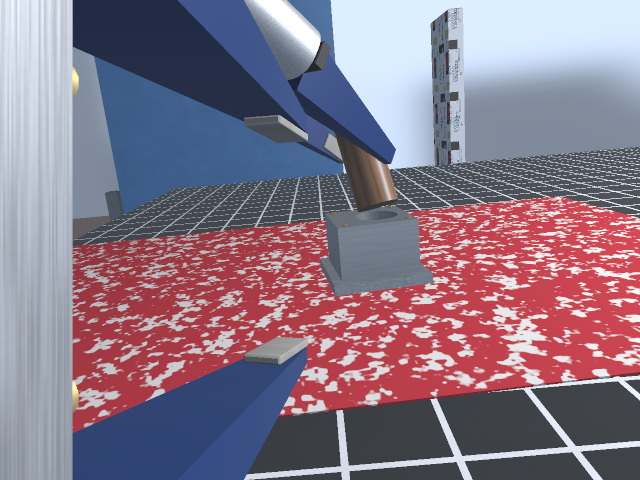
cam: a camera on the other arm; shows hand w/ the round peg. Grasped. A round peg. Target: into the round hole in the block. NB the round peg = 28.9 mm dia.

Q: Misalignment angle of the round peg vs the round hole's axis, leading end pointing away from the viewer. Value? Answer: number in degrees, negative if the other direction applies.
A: -17
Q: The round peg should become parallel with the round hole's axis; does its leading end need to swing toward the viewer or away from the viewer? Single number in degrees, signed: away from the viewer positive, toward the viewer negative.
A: 17
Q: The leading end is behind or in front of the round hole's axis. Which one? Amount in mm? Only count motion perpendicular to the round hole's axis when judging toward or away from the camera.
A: Unclear from this view: somewhere between 12 mm in front and 2 mm behind. I'd look again from closer, or from another side.
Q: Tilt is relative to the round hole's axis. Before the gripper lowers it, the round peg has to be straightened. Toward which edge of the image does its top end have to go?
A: Right
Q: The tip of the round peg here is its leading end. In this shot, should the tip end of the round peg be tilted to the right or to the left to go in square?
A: It should be tilted to the left.
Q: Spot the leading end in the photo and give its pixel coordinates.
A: x=377, y=205
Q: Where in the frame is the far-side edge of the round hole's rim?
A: x=376, y=211
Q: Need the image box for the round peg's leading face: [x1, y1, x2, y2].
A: [357, 199, 398, 211]
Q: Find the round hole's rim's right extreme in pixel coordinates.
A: x=397, y=213
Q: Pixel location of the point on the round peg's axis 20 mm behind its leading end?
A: x=369, y=178
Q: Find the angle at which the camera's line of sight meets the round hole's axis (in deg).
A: 78°
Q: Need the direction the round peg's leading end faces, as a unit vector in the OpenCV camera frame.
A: [0.27, 0.96, -0.07]
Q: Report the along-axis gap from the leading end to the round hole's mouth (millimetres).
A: 7 mm
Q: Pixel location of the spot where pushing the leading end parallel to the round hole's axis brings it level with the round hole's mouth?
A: x=378, y=215
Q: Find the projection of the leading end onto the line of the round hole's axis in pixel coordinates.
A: x=375, y=205
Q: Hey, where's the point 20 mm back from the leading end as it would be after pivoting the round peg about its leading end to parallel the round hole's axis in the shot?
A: x=376, y=176
